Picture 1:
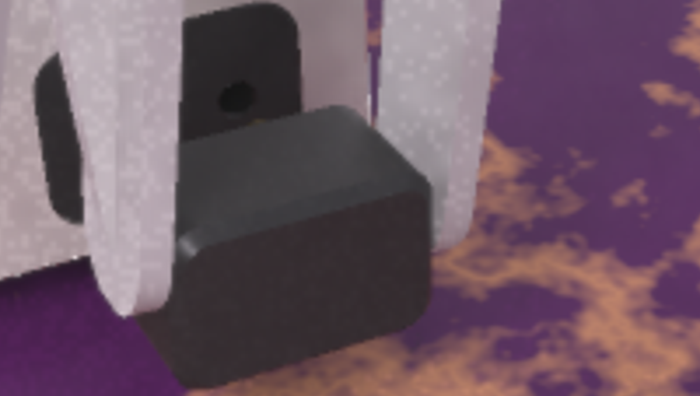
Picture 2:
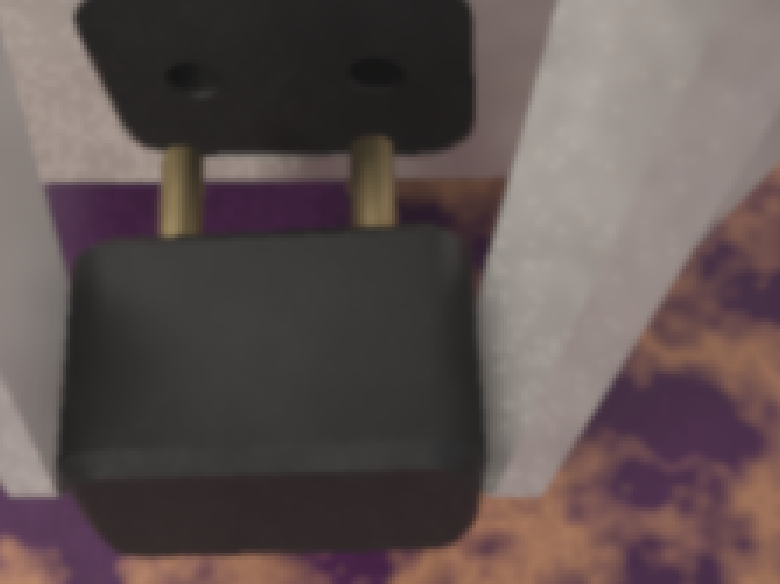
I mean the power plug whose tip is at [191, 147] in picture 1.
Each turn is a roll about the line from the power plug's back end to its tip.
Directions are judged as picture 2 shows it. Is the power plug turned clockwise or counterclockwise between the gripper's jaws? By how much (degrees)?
counterclockwise, 5.0°

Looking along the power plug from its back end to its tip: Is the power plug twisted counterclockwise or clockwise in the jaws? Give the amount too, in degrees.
counterclockwise, 5.0°

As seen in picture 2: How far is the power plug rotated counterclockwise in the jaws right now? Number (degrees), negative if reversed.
5.0
